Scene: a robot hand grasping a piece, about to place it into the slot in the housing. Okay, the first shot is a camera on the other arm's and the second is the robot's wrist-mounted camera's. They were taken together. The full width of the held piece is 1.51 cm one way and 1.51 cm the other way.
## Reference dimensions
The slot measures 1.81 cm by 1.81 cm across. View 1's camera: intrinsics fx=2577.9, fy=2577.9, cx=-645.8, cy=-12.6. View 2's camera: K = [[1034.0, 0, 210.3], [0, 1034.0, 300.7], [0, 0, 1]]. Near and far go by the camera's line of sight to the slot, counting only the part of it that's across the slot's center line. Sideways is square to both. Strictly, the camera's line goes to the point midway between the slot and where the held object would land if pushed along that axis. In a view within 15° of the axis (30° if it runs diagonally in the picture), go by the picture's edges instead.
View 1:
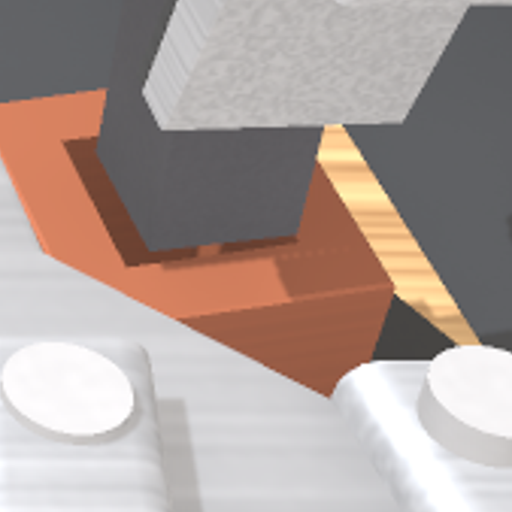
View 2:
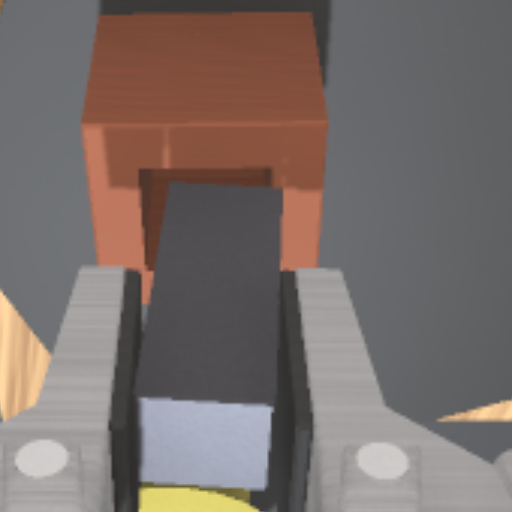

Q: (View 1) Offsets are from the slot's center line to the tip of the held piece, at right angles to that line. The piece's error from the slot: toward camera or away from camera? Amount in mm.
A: Toward camera, 2 mm.
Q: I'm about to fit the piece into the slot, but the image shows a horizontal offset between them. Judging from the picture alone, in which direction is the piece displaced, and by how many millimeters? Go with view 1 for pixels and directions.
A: Right, 2 mm.
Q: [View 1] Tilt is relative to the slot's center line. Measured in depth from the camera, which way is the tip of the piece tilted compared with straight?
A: Toward the camera
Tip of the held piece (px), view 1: [193, 195]
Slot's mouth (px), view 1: [177, 190]
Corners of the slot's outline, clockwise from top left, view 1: [61, 141], [226, 118], [299, 242], [126, 267]
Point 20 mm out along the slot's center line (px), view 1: [214, 47]
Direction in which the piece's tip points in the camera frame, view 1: [0.04, 0.79, 0.61]
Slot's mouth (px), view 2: [206, 221]
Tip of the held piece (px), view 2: [225, 228]
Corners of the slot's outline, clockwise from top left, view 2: [137, 169], [273, 167], [269, 269], [145, 271]
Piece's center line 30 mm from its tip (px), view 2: [209, 388]
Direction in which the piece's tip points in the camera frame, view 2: [0.07, -0.67, 0.74]
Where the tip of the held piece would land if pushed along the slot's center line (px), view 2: [224, 219]
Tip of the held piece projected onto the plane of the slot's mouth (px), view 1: [190, 208]
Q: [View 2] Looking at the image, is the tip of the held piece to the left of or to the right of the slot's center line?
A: Right
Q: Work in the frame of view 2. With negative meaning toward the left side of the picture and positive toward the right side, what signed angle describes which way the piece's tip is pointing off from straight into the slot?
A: +4°
